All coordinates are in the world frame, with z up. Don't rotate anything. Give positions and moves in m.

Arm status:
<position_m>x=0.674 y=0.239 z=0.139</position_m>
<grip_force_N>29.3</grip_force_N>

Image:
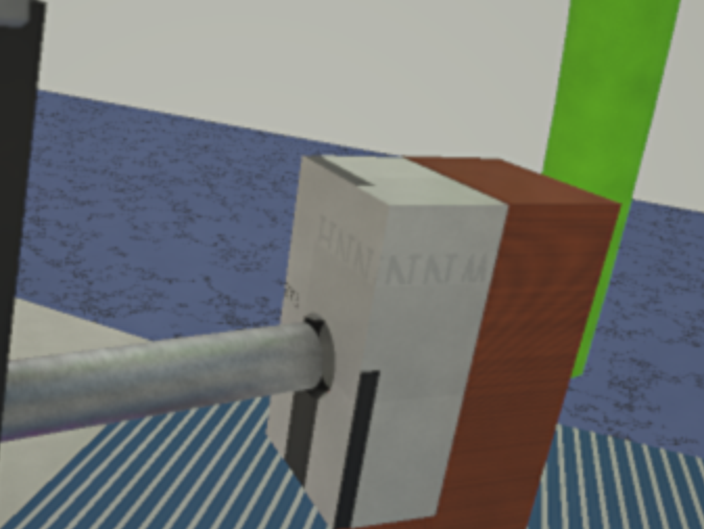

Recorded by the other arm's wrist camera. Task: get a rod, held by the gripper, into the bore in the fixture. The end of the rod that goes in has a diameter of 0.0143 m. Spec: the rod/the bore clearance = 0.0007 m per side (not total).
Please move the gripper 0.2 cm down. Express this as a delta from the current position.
x=0.000 y=0.000 z=-0.002
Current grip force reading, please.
29.3 N
